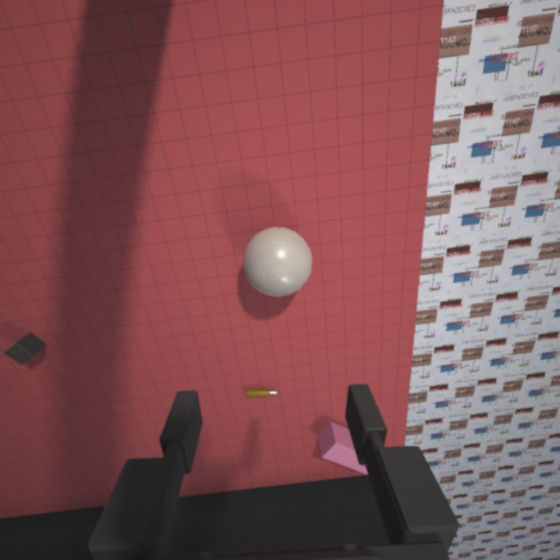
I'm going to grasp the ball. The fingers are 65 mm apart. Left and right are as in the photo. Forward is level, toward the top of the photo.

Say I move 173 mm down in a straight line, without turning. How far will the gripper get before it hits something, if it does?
About 160 mm
